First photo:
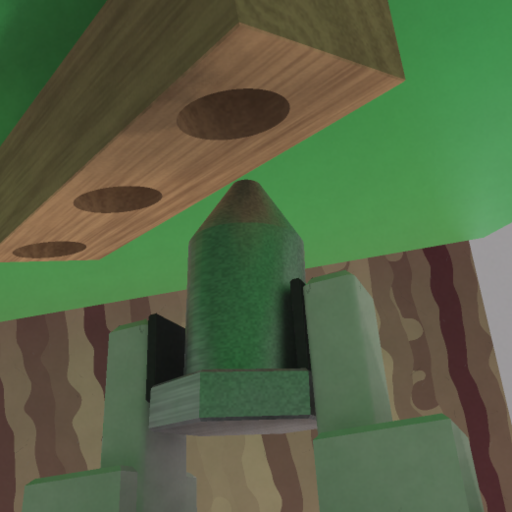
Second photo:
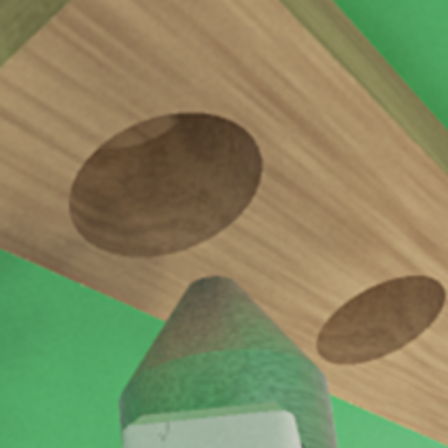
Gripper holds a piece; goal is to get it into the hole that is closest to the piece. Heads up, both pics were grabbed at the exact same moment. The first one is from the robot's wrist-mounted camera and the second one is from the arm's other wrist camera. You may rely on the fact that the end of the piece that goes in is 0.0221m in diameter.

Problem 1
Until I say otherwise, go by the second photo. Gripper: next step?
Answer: Tilt the piece's rear end 14.8° to the right and 2.6° nearer to the camera, pivoting on its tip. Then slide it straight in.
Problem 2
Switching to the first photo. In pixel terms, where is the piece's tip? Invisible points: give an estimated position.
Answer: [246, 186]
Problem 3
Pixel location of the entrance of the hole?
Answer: [234, 116]
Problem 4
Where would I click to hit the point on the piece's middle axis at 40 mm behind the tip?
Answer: [247, 387]
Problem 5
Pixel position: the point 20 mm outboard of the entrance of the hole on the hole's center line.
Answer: [250, 209]
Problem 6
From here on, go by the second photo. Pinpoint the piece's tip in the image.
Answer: [212, 289]
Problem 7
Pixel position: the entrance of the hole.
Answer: [169, 190]
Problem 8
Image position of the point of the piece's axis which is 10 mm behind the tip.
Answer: [222, 370]
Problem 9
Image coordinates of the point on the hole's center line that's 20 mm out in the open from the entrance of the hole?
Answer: [227, 324]
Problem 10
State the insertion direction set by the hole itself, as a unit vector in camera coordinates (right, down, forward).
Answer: [-0.40, -0.83, 0.40]
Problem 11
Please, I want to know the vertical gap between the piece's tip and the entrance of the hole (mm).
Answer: 15.1 mm
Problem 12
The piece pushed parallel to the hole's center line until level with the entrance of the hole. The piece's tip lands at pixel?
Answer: [169, 190]
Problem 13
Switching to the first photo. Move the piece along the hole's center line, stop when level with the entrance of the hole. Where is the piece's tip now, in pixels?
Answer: [234, 116]
